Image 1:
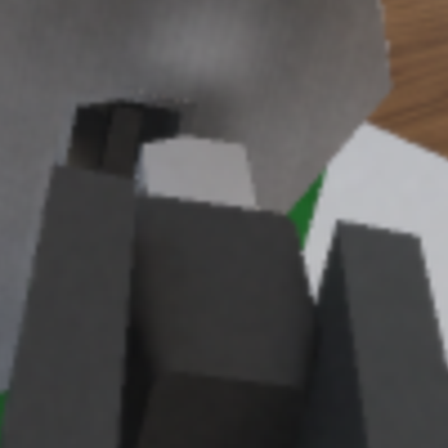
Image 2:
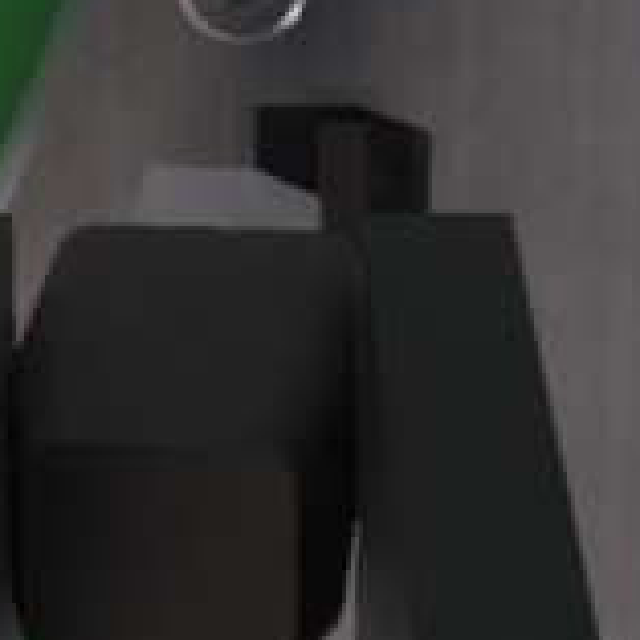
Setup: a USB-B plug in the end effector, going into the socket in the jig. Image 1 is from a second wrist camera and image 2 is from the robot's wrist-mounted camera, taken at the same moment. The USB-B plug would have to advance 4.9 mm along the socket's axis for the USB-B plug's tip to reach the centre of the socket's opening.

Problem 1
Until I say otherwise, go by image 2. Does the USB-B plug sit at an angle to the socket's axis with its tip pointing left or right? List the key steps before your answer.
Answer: Tip at (235, 255)
30 mm back along its center line: (160, 558)
If it were straight, that would be at (247, 532)
The difference has a component of 88.7 px left
At about 28.96 px/mm, that's 88.7 / 28.96 = 3.1 mm
Its back end leans asin(3.1 / 30) = 6° that way, so its tip points right
Answer: Right
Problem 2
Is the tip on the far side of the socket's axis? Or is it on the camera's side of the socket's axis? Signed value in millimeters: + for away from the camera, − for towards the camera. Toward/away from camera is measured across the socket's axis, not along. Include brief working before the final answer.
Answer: Image 2: tip at (235, 255), socket at (342, 197)
Image 1: tip at (183, 183), socket at (120, 149)
Let g be the gap along the axis, d the offset away from image 2's camera, and s the offset to the right in image 2
s ≈ -4.9 mm
In image 2 it looks 1.8 mm out along the axis: 0.3 g + 0.95 d + 0.05 s = 1.8
In image 1 it looks 1.9 mm out along the axis: 0.5 g - 0.86 d + 0.01 s = 1.9
Solving: g = 4.9 mm, d = 0.6 mm
Answer: 0.6
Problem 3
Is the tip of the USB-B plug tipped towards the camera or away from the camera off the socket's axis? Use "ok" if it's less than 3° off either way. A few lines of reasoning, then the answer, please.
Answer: Tip at (235, 255)
30 mm back along its center line: (160, 558)
If it were straight, that would be at (247, 532)
The difference has a component of 20.7 px away from the camera
At about 27.02 px/mm, that's 20.7 / 27.02 = 0.8 mm
Its back end leans asin(0.8 / 30) = 2° that way, so its tip points towards the camera
Answer: ok
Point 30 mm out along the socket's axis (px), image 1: (90, 389)
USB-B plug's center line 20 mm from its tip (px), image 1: (204, 338)
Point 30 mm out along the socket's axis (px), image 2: (379, 450)
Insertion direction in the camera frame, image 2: [0.00, -0.28, 0.96]
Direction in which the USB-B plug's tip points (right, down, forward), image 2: [0.10, -0.31, 0.95]
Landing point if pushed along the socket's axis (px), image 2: (234, 220)
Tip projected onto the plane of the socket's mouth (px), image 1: (185, 150)
